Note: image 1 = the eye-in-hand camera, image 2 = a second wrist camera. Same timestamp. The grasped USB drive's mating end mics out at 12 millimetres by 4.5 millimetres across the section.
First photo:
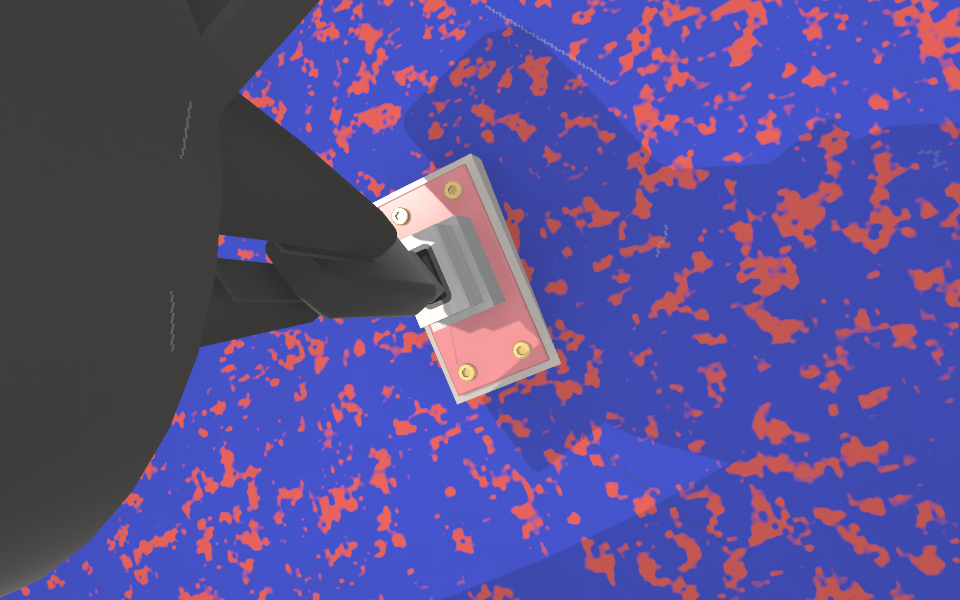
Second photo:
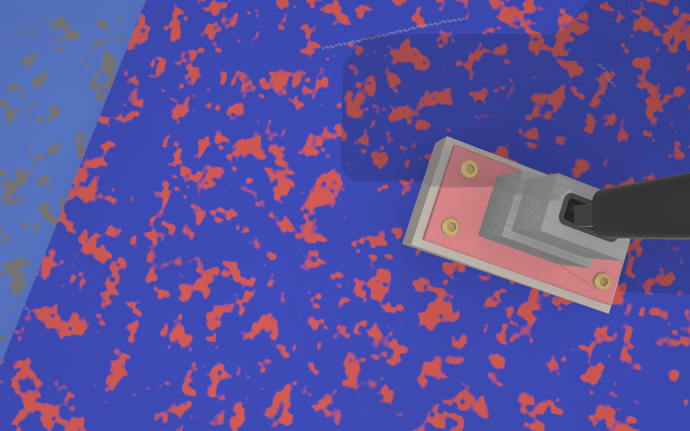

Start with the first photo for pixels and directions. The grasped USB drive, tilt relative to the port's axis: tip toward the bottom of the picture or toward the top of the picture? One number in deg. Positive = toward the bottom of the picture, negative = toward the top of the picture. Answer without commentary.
+5.8
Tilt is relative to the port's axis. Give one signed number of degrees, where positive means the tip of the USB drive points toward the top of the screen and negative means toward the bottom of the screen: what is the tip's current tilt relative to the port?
-5.8
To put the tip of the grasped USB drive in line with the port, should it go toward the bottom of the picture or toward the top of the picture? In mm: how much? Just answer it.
0.0 mm
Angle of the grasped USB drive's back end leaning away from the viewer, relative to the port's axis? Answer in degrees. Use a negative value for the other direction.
+3.0
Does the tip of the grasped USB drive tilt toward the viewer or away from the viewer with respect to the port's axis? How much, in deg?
toward, 3.0°
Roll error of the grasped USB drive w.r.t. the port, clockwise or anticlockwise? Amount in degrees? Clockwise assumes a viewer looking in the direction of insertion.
anticlockwise, 17.8°
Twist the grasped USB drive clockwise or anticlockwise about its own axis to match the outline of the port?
clockwise
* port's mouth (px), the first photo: (427, 276)
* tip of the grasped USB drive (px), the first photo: (423, 277)
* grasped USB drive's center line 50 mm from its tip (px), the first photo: (297, 262)
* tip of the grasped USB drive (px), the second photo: (601, 217)
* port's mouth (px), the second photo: (591, 217)
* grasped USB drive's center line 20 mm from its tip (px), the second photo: (667, 211)
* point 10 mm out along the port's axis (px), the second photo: (623, 216)
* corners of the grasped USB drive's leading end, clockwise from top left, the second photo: (573, 206), (628, 207), (628, 228), (573, 226)
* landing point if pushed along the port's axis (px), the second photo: (591, 217)
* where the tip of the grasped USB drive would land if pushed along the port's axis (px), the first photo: (427, 276)
